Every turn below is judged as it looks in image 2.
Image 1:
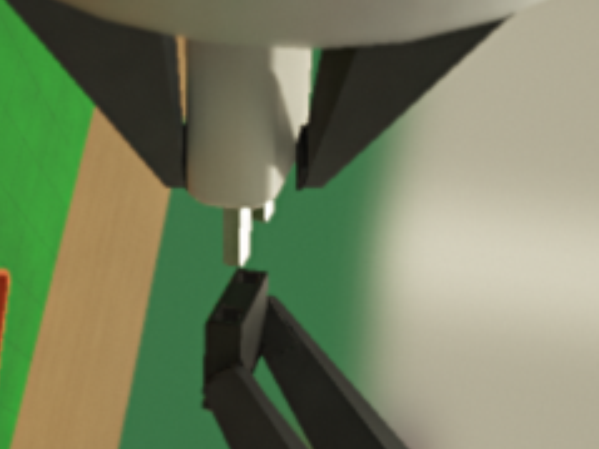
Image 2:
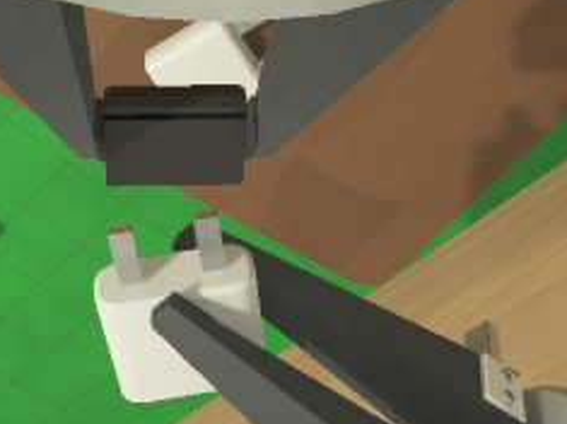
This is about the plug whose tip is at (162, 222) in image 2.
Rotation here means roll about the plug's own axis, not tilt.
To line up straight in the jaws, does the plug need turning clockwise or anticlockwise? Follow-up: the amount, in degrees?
Clockwise, 17°
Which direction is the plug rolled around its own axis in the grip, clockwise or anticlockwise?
Anticlockwise
